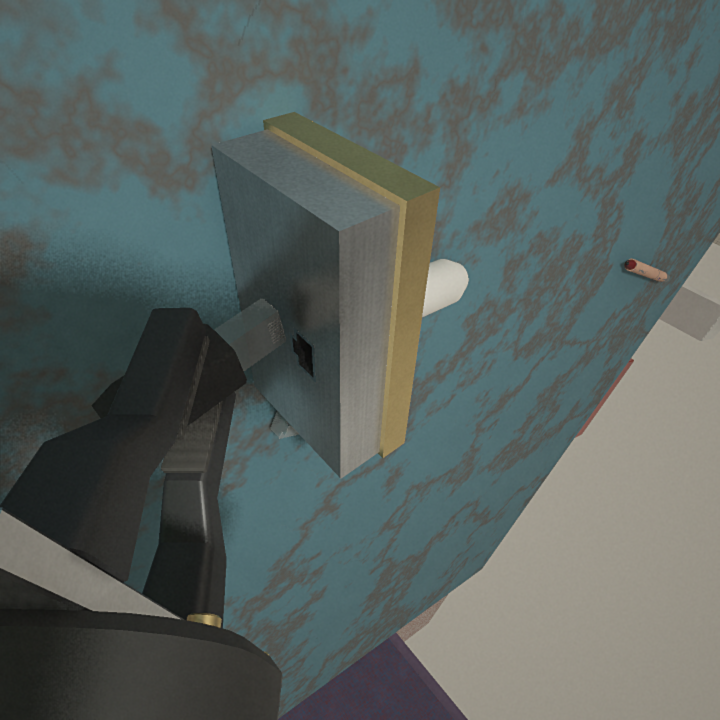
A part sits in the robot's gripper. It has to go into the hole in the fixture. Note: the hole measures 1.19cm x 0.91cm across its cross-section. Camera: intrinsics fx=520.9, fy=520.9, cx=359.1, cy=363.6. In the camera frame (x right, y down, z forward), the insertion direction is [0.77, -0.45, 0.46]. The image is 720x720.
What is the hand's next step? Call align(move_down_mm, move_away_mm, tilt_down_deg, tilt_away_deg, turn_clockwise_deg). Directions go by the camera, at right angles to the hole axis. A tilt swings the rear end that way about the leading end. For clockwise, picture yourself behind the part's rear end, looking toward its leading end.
align(12.0, 2.5, -8, -5, -2)
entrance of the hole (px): (305, 355)
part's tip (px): (275, 319)
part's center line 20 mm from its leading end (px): (210, 364)
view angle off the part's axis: 73°
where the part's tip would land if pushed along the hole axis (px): (287, 313)
